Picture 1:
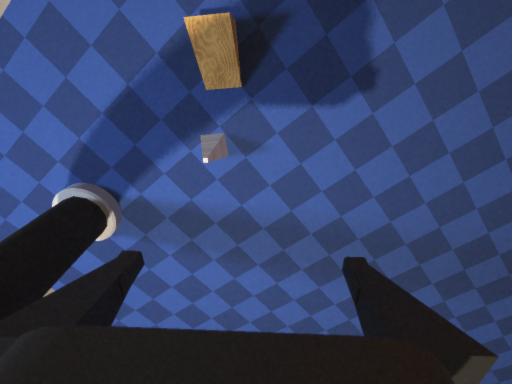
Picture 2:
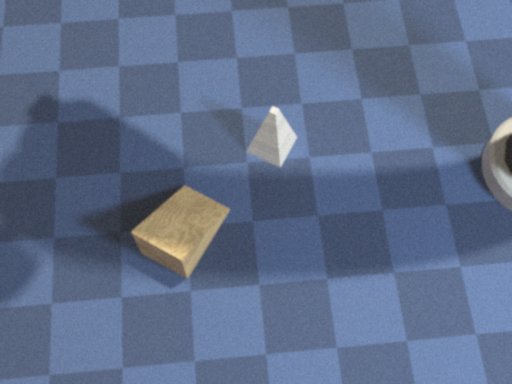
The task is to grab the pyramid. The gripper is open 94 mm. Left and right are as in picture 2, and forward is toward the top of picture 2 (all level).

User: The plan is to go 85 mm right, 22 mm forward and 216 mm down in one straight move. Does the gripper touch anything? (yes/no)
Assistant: no
